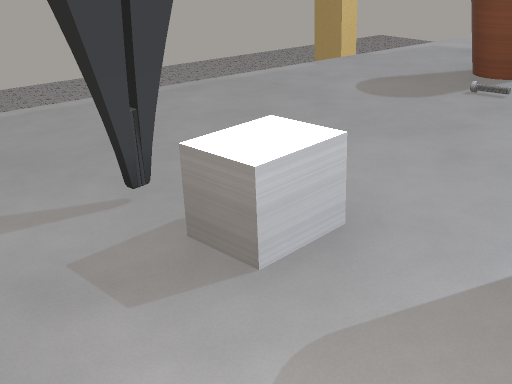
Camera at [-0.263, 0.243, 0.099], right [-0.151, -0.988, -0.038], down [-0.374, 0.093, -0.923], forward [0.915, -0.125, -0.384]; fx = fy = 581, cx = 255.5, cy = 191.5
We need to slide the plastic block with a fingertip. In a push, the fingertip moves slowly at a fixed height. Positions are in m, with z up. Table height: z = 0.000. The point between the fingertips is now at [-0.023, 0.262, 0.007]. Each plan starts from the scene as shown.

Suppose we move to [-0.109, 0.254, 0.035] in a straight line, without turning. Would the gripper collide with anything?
No

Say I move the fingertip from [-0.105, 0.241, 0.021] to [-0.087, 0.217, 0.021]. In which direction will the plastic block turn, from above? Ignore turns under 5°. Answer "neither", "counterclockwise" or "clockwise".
counterclockwise

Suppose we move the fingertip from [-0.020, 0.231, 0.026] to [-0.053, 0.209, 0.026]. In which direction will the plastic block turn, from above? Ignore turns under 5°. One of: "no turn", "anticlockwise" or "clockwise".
clockwise

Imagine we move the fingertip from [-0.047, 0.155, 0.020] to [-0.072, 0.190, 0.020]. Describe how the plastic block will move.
It slides, and turns clockwise by about 20° (seen from above).

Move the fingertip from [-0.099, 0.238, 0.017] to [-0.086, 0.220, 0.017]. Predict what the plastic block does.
It slides, and turns counterclockwise by about 10° (seen from above).

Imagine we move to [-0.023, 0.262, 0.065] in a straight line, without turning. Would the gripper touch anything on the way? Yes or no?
No

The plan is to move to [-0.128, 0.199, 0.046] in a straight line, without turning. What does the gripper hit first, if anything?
The plastic block

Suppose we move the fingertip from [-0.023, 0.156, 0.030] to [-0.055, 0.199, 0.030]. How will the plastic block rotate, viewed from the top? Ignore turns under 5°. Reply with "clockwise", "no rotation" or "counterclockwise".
no rotation

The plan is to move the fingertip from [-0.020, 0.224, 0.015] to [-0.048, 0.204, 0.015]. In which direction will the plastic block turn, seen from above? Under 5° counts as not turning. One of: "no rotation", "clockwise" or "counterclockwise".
clockwise

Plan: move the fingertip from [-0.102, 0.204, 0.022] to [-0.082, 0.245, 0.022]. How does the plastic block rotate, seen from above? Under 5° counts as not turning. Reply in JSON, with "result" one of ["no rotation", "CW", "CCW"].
{"result": "CW"}
